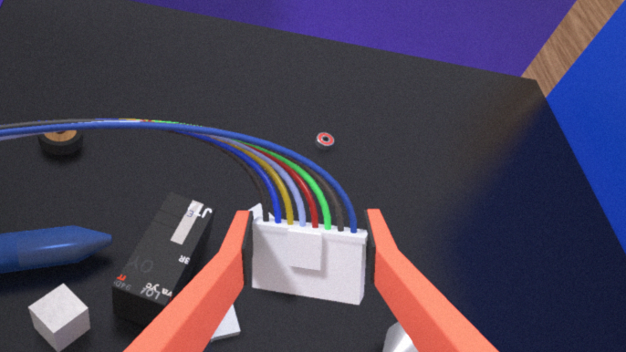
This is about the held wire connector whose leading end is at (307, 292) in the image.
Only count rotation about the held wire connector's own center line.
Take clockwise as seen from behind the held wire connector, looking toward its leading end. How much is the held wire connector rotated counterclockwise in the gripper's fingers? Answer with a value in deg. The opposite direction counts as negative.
-18.1
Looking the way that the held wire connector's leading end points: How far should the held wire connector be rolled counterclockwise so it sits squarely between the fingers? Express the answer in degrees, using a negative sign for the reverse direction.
+18.1
